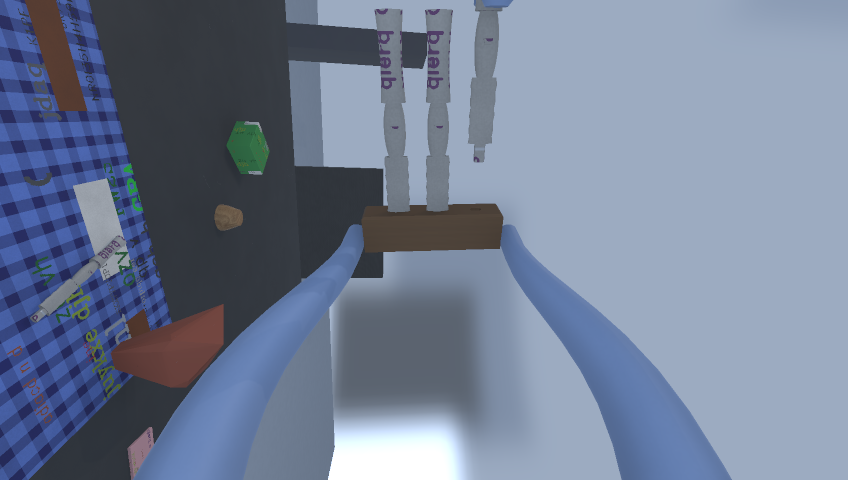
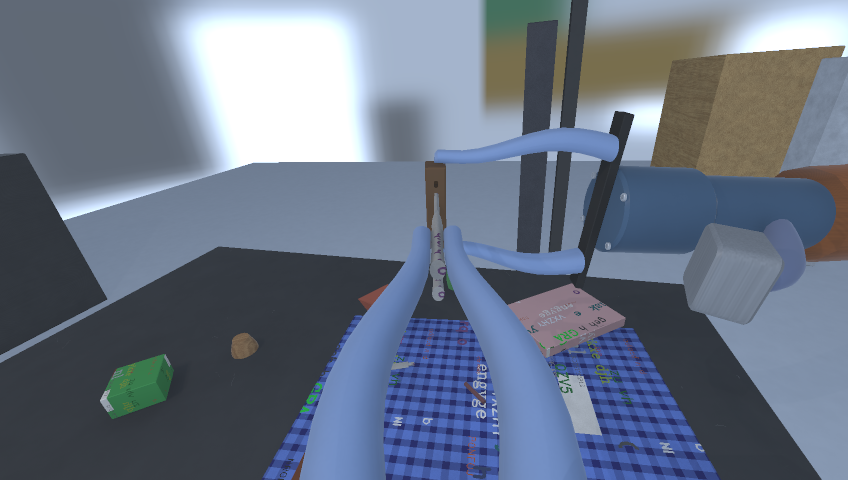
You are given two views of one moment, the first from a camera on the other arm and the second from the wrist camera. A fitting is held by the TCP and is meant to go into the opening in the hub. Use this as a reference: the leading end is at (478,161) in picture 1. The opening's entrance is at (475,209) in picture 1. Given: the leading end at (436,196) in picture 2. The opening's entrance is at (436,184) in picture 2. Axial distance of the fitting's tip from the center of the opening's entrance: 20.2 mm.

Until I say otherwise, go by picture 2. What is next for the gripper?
It's lined up and straight, so slide it straight in.
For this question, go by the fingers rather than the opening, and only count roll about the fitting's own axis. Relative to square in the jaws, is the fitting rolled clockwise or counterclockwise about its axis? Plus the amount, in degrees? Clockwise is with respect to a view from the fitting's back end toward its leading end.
Hard to tell from this view: somewhere between 7° clockwise and 29° counterclockwise. A closer look or another angle would help.
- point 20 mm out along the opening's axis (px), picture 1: (478,162)
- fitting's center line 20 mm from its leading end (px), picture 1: (482,107)
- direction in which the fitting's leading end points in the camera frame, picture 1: [0.00, 0.88, 0.48]
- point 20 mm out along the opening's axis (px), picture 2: (436,196)
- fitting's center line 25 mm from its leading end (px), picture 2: (436,213)
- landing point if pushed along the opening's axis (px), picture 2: (436,184)
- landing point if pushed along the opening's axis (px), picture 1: (475,209)
